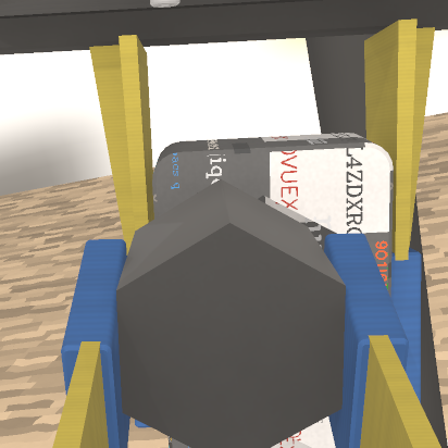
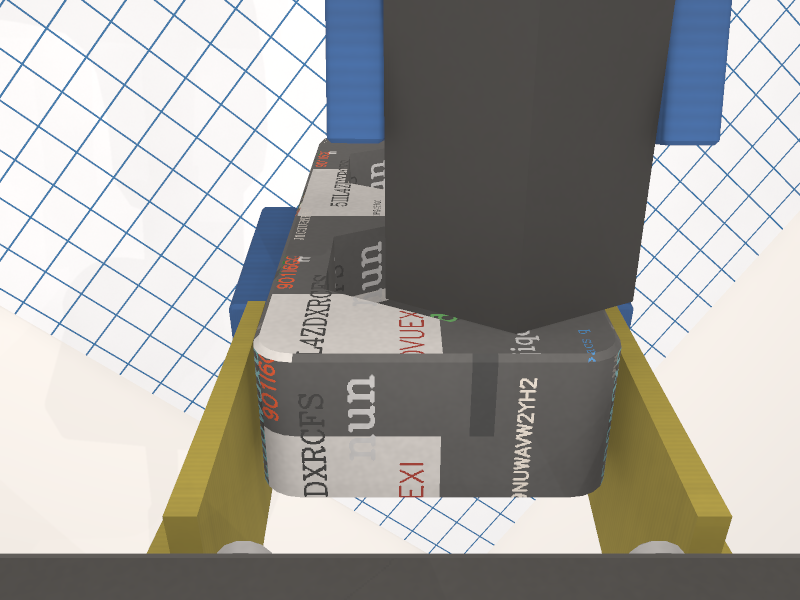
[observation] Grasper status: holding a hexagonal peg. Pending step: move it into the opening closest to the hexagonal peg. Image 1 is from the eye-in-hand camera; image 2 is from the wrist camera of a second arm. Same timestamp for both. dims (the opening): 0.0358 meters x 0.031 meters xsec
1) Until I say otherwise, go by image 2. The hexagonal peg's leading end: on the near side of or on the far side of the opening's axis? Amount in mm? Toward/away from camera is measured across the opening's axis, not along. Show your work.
Image 2: leading end at (502, 271), opening at (443, 260)
Image 1: leading end at (221, 277), opening at (265, 294)
Let g be the gap along the axis, d the offset away from image 2's camera, and s the offset to the right in image 2
s ≈ 8.0 mm
In image 2 it looks -1.1 mm out along the axis: 0.92 g + 0.4 d - 0.02 s = -1.1
In image 1 it looks -5.2 mm out along the axis: 0.28 g + 0.9 d - 0.33 s = -5.2
Solving: g = 0.2 mm, d = -2.9 mm
Final answer: Near side, 2.9 mm

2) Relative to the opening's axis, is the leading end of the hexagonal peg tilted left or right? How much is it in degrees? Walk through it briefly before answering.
Leading end at (502, 271)
30 mm back along its center line: (517, 34)
If it were straight, that would be at (517, 34)
The difference has a component of 0.0 px left
At about 8.71 px/mm, that's 0.0 / 8.71 = 0.0 mm
Its rear end leans asin(0.0 / 30) = 0° that way
Final answer: 0 degrees

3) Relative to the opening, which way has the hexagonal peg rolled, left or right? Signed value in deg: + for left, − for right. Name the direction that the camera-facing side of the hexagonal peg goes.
1

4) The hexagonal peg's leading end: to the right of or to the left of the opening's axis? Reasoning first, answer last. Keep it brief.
Leading end at (502, 271), opening at (443, 260)
Gap along the axis ≈ 0.2 mm
Pushed straight in, it lands at (502, 272)
Its miss has a component of 60.0 px right
Scale that way ≈ 7.49 px/mm
Offset = 60.0 / 7.49 = 8.0 mm
Final answer: Right
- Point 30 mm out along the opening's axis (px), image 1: (281, 349)
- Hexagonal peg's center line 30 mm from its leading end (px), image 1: (228, 328)
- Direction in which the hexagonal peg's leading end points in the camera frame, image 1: [0.02, -0.30, 0.95]
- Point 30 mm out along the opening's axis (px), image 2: (448, 30)
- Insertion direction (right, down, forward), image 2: [0.00, 0.90, 0.44]
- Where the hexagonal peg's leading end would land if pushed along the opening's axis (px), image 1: (221, 276)
